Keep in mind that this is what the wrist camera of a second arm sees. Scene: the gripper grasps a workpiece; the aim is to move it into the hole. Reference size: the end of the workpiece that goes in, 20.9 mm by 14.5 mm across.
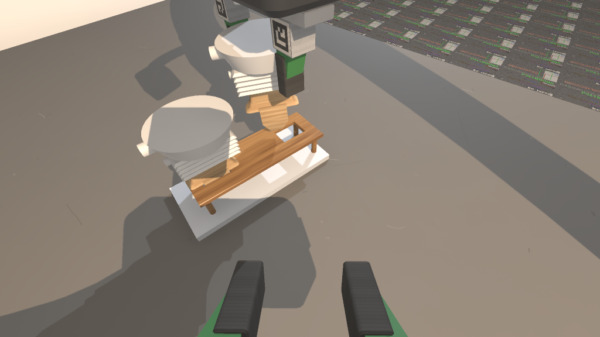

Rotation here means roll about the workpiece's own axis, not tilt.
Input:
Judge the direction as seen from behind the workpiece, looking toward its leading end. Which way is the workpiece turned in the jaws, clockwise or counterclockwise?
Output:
clockwise

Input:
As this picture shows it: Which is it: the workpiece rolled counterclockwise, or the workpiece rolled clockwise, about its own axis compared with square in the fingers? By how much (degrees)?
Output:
clockwise, 27°

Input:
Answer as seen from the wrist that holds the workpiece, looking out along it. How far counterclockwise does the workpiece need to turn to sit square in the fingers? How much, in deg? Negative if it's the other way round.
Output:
27
